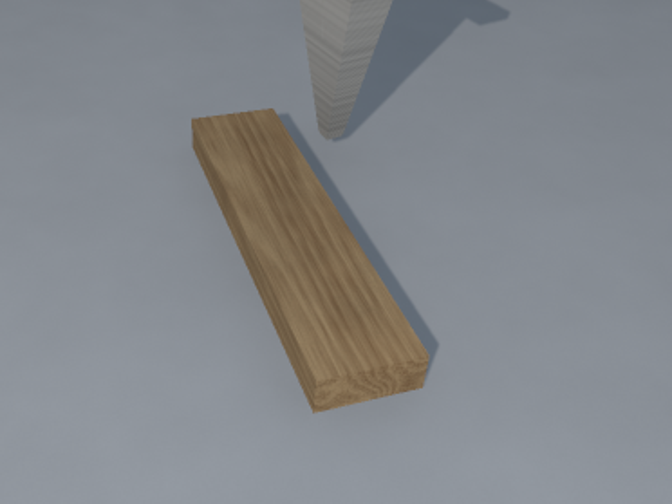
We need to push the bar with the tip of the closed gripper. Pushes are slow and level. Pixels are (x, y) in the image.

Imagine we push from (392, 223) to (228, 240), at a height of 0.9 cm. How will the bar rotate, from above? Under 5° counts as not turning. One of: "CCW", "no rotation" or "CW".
CW
